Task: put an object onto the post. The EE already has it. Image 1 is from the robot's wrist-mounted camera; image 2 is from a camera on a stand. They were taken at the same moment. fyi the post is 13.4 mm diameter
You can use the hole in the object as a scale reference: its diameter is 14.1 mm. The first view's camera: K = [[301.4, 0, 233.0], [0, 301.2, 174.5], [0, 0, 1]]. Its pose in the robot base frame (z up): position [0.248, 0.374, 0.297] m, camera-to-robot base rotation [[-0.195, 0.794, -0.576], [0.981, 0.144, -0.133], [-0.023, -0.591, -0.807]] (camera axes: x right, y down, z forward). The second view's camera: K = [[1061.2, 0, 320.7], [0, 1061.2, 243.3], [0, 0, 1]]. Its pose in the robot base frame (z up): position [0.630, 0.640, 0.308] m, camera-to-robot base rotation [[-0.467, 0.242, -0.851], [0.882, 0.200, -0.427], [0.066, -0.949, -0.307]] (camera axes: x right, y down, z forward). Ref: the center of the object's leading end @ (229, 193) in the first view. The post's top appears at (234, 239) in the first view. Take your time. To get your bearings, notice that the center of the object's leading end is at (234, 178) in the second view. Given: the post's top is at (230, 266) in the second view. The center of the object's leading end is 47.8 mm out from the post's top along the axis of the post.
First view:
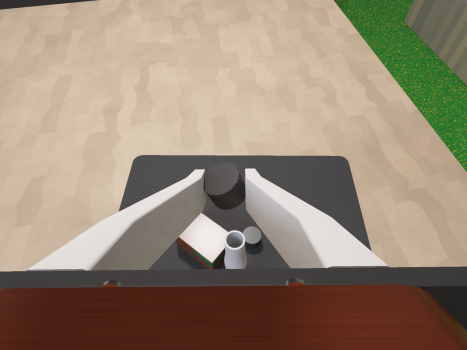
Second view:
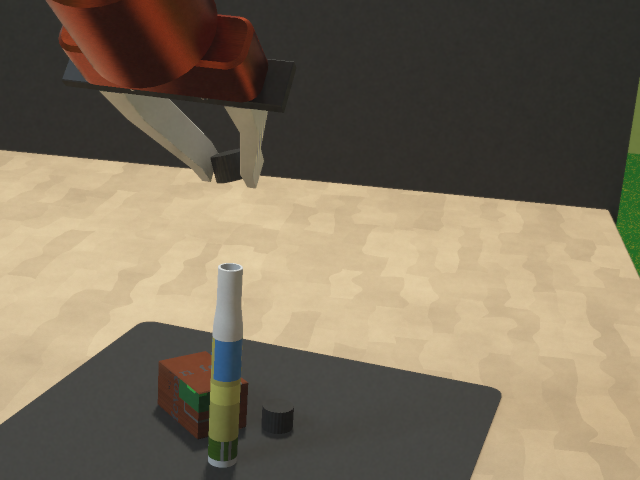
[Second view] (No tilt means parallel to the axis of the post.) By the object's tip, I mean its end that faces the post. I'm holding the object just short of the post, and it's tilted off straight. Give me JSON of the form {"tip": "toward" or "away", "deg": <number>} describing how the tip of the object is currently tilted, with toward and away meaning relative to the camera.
{"tip": "toward", "deg": 7}
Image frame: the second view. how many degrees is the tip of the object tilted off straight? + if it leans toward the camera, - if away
+7°
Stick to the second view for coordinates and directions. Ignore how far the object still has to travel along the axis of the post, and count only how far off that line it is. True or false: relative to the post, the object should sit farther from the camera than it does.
False
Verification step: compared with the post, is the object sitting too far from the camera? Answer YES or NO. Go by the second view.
YES
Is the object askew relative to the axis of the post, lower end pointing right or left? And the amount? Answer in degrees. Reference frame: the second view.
Right, 16 deg
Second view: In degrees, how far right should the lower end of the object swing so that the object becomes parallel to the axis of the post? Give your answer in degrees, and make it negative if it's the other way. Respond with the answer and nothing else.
-16
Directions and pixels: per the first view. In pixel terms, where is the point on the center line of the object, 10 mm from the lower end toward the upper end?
(222, 183)
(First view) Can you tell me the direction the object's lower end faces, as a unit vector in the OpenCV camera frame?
[0.32, 0.57, 0.76]
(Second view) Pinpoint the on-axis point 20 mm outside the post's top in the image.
(232, 231)
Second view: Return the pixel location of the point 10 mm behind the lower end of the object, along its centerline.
(229, 160)
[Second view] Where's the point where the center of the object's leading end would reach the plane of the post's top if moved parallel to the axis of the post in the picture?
(230, 264)
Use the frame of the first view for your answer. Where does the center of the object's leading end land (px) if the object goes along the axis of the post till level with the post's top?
(232, 233)
